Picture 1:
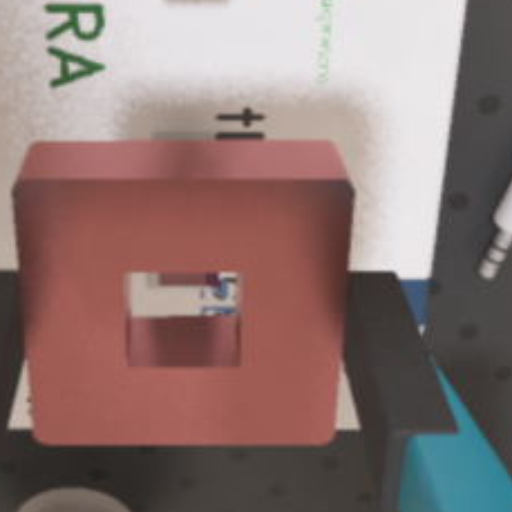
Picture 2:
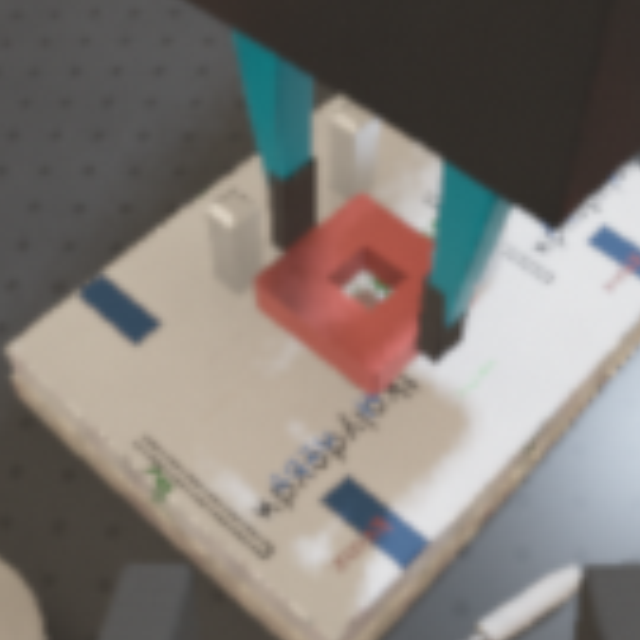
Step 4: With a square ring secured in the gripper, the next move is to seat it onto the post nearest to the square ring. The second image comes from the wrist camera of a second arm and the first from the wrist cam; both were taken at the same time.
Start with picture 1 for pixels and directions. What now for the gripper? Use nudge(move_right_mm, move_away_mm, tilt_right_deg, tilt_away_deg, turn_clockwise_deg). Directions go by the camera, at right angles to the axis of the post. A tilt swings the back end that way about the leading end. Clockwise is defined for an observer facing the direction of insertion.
nudge(-0.1, -0.8, 0, 0, 0)
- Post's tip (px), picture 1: [182, 266]
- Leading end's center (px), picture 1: [183, 272]
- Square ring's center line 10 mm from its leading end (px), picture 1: [183, 316]
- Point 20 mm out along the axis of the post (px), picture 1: [182, 363]
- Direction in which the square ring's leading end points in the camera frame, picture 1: [0.01, -0.38, 0.92]
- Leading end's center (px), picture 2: [366, 303]
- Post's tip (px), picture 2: [368, 302]
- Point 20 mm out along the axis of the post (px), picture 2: [370, 252]
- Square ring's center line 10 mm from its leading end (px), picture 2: [367, 279]
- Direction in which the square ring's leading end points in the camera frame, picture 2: [-0.04, 0.58, 0.82]
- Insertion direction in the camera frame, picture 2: [-0.03, 0.57, 0.82]
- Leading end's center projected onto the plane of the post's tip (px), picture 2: [366, 304]
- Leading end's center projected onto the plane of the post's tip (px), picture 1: [183, 271]
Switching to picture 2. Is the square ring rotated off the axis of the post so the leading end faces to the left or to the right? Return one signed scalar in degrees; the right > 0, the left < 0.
0
